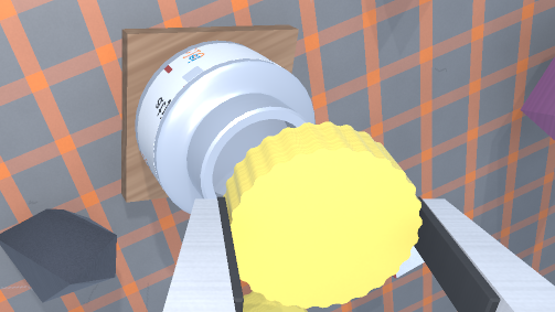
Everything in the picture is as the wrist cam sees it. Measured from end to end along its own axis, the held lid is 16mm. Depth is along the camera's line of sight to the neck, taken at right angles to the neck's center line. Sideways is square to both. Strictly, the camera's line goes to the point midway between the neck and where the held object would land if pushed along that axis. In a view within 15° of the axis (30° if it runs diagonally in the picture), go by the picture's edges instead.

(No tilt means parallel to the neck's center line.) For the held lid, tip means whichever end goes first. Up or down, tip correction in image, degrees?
Down 13°

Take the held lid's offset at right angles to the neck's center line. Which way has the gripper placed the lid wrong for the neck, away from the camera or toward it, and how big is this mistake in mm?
Toward the camera, 4 mm.

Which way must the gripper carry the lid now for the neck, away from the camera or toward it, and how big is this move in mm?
Away from the camera, 4 mm.

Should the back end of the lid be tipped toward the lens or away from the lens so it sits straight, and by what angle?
Away from the lens, 13°

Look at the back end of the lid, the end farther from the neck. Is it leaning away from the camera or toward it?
Toward it

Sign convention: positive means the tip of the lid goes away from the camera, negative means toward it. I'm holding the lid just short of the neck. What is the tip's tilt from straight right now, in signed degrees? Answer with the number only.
13

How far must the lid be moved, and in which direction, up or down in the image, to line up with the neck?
2 mm down

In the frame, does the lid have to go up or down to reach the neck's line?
It has to go down in the frame.
